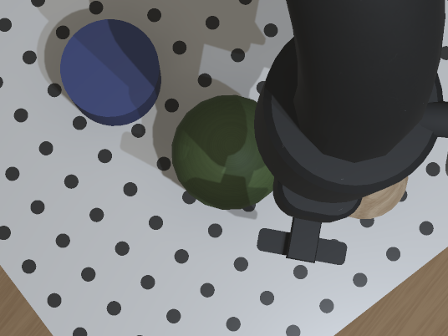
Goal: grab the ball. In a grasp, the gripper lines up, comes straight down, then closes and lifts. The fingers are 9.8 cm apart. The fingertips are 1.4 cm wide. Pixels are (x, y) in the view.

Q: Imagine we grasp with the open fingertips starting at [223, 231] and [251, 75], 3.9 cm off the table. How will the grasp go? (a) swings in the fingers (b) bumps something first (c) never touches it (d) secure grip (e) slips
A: d
